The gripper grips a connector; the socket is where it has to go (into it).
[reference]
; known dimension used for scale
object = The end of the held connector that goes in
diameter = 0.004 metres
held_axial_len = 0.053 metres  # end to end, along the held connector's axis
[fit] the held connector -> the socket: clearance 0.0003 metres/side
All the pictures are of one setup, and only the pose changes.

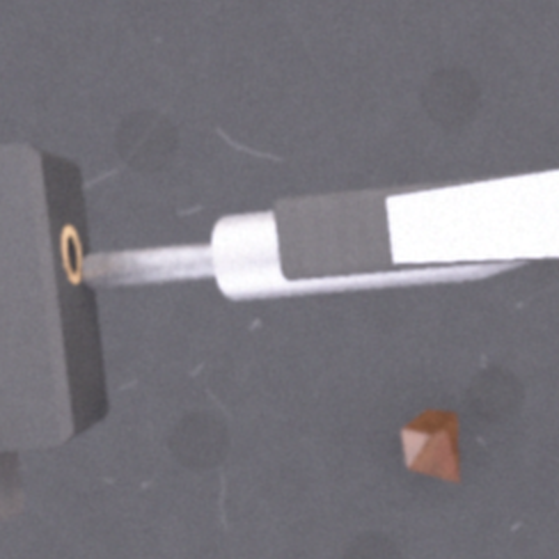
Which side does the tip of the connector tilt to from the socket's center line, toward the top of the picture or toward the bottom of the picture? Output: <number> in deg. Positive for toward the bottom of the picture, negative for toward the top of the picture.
1
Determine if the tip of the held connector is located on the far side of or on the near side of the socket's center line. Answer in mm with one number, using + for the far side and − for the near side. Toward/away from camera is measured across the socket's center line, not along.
3.3
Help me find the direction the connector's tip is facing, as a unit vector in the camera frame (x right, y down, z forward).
[-0.98, 0.08, 0.16]
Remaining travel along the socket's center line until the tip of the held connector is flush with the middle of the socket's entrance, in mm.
0.6 mm

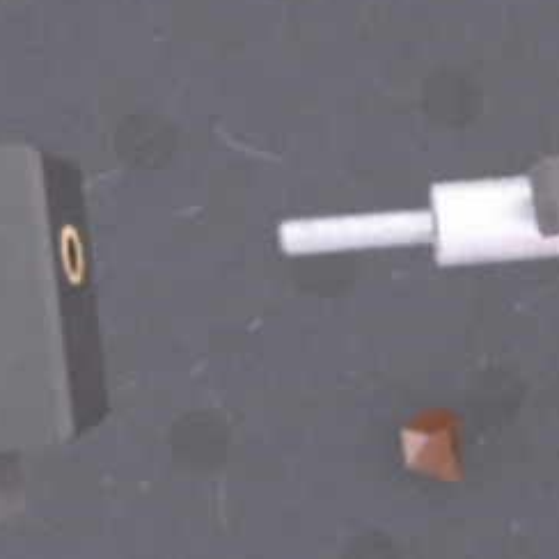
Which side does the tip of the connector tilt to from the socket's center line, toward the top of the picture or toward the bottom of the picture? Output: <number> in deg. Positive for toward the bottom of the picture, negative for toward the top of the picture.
0
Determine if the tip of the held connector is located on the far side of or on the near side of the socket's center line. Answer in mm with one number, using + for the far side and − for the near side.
-2.8
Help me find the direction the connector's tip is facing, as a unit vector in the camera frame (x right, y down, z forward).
[-0.98, 0.10, -0.14]
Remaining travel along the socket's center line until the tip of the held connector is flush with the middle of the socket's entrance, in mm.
23.5 mm

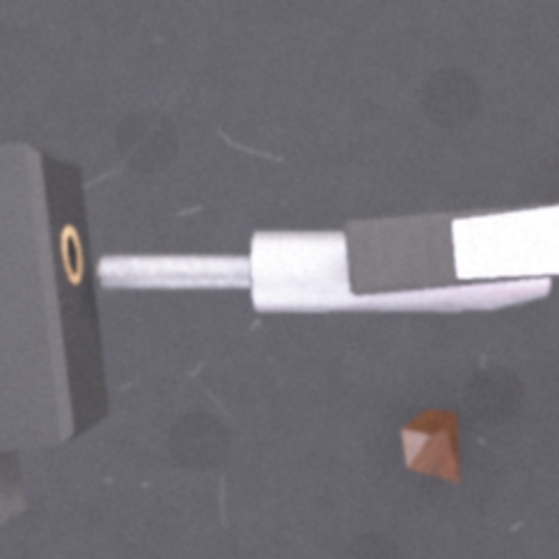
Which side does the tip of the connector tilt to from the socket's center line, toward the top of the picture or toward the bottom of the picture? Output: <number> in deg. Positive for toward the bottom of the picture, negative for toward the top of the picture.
-5
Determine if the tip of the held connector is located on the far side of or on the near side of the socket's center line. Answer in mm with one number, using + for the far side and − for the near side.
2.6
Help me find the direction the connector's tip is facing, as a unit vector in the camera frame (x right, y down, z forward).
[-0.99, 0.01, -0.15]
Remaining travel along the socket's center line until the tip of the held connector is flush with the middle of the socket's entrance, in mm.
2.0 mm

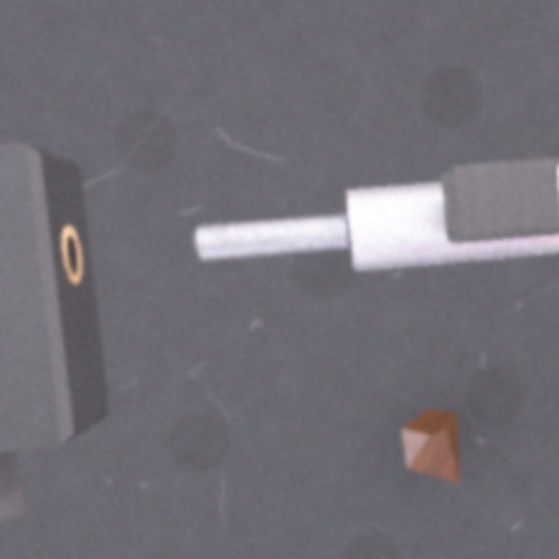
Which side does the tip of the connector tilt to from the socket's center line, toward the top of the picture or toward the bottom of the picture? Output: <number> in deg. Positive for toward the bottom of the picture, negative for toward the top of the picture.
0
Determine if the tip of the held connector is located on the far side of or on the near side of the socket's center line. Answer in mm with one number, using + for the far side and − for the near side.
0.0
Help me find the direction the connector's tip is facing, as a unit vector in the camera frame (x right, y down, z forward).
[-0.98, 0.10, -0.14]
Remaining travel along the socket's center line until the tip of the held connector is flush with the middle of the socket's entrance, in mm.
13.6 mm

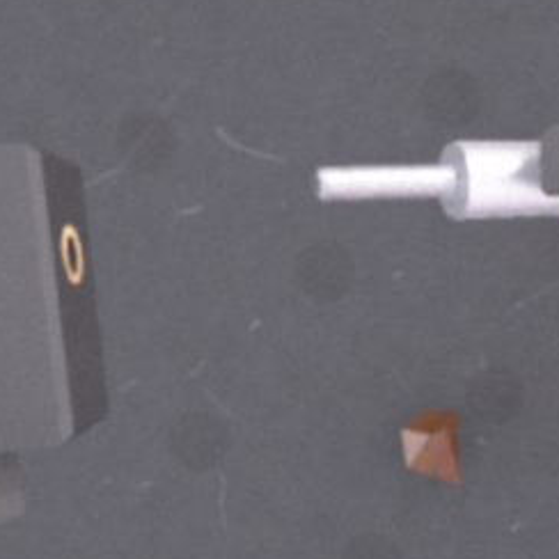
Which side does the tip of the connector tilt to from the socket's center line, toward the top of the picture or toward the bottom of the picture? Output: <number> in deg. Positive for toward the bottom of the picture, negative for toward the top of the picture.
-2
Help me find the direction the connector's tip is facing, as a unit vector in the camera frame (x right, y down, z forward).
[-0.88, 0.09, -0.46]
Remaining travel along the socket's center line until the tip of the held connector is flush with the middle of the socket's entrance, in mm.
28.2 mm

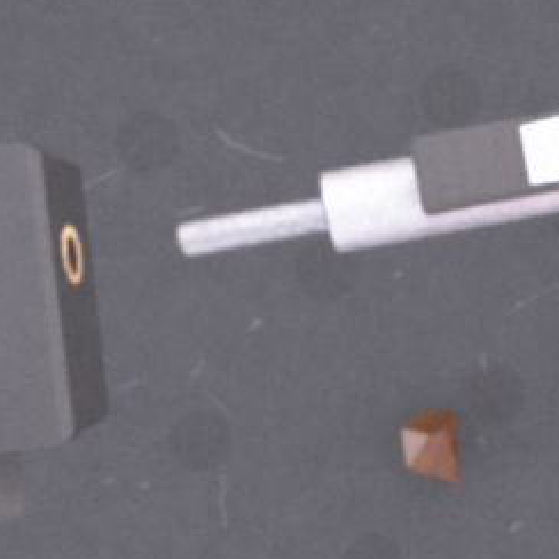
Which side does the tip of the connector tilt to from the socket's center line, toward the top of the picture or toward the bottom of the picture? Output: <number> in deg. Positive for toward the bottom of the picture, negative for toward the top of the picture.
6
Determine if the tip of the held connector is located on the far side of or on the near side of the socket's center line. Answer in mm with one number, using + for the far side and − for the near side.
2.7
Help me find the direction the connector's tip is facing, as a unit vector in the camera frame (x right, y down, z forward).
[-0.98, 0.19, -0.07]
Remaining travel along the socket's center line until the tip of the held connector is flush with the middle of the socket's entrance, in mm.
11.5 mm

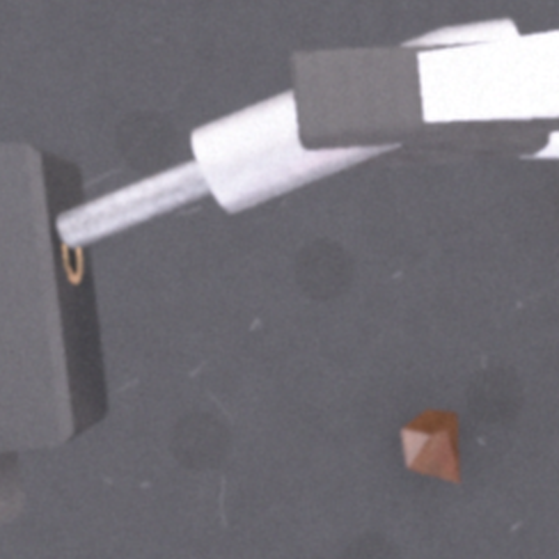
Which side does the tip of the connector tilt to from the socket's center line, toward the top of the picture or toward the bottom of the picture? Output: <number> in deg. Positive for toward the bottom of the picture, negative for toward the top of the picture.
17
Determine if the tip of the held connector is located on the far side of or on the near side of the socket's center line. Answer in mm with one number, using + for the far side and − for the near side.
-4.6
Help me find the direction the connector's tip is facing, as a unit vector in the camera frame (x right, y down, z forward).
[-0.93, 0.37, 0.04]
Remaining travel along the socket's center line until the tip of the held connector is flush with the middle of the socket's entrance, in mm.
0.6 mm

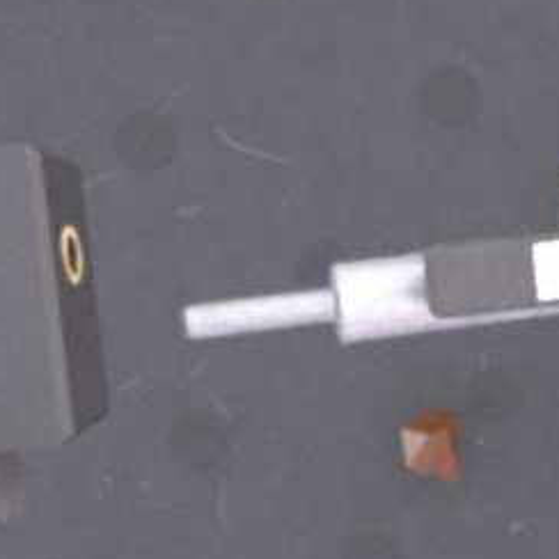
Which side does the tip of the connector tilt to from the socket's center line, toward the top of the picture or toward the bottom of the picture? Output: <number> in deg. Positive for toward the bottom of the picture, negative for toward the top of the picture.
1
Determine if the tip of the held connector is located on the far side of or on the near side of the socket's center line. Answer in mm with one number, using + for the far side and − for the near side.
0.0
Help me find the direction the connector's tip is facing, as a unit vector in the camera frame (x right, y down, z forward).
[-0.95, 0.13, -0.27]
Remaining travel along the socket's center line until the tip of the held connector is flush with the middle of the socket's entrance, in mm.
11.3 mm
